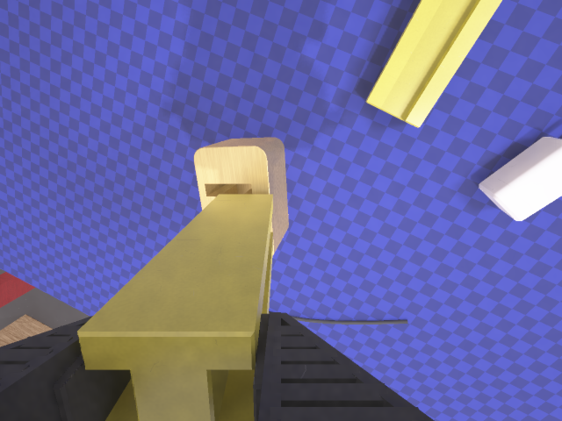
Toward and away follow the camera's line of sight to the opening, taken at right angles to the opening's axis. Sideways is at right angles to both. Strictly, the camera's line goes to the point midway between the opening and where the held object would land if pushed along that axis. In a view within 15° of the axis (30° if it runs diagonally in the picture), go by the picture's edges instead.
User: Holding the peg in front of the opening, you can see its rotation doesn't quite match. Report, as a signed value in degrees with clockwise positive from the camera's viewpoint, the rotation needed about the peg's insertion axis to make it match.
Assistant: -3 degrees

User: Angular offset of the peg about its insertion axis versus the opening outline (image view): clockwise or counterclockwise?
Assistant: clockwise

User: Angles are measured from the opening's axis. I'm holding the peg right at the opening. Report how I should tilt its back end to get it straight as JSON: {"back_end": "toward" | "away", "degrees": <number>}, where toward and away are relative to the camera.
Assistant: {"back_end": "away", "degrees": 14}

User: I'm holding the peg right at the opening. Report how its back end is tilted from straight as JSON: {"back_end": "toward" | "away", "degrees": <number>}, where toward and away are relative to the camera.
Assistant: {"back_end": "toward", "degrees": 14}

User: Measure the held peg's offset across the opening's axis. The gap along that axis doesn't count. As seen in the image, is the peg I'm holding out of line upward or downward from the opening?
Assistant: downward

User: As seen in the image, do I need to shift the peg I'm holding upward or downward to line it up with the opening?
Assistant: upward

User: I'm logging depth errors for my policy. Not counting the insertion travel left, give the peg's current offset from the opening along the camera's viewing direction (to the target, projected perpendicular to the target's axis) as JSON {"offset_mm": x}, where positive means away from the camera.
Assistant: {"offset_mm": -10}

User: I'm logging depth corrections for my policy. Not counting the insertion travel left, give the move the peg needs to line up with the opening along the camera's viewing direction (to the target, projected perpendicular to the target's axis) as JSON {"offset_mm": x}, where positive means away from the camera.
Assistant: {"offset_mm": 10}
